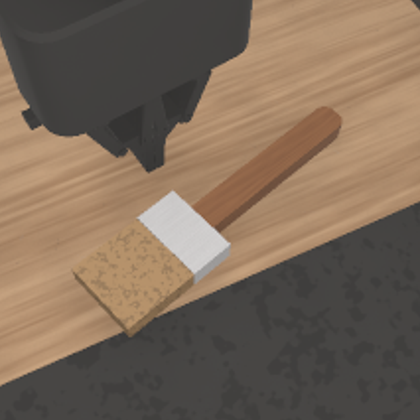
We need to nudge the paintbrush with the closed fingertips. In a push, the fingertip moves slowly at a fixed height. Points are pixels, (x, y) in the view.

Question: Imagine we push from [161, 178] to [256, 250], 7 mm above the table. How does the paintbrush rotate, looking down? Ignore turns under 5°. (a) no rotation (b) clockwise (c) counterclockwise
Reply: b
